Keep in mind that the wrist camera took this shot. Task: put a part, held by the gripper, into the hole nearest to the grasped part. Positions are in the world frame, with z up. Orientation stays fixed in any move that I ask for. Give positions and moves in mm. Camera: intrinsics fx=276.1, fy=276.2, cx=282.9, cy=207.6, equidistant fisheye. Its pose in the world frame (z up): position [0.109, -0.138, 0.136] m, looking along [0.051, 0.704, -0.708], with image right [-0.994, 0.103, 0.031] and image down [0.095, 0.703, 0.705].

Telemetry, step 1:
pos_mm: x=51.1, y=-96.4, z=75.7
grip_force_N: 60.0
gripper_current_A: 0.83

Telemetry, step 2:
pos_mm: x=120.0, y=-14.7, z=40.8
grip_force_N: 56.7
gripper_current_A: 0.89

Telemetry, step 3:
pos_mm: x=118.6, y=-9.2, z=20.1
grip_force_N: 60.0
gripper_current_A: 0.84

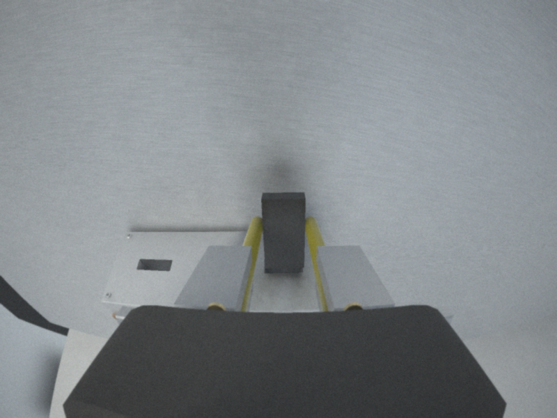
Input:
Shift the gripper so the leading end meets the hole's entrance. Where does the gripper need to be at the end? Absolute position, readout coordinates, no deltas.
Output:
x=119.9, y=-3.7, z=18.1

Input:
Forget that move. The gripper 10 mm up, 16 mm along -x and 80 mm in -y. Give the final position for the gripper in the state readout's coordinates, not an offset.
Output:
x=102.6, y=-89.2, z=30.1

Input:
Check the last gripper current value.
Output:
0.84 A
